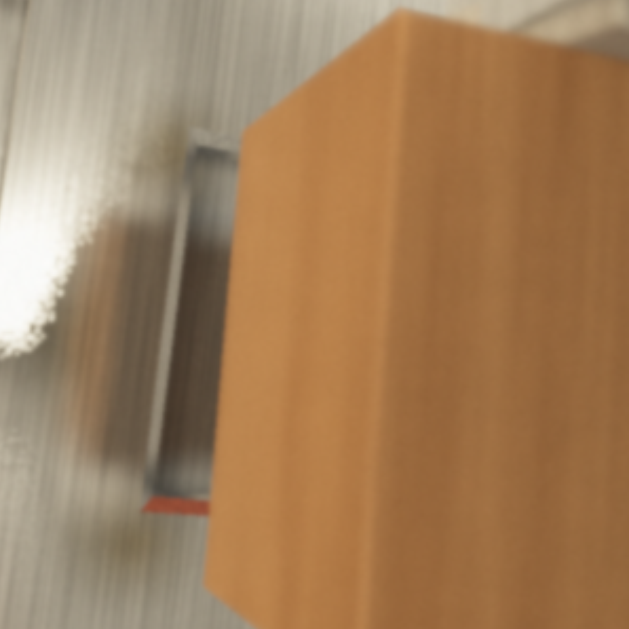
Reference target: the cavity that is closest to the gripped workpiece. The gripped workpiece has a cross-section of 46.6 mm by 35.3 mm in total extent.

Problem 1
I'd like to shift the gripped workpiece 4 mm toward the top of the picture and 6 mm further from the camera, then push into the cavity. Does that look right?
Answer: No. Tilt the gripped workpiece's rear end 3° toward the bottom of the picture, pivoting on its leading end. Then make that move, and guide it straight in.
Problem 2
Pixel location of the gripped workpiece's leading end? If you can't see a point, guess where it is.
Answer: (378, 367)
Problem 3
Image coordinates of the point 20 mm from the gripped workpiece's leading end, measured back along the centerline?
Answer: (474, 366)
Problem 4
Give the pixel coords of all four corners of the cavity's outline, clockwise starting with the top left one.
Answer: (200, 142), (445, 188), (410, 517), (154, 498)
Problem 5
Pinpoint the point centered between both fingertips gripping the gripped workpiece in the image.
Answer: (462, 361)
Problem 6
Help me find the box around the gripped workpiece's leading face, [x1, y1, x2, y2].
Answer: [206, 137, 525, 587]
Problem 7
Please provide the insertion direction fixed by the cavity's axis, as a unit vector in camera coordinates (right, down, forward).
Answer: [-0.31, 0.04, 0.95]
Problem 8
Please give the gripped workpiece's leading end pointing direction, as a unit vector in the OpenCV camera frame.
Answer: [-0.32, 0.08, 0.94]
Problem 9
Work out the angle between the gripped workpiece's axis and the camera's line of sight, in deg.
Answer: 25
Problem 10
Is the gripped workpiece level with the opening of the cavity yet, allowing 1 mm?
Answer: No
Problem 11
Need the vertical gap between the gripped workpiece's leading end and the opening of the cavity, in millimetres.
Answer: 39
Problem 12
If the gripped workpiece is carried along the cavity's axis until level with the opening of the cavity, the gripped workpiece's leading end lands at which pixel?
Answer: (266, 356)
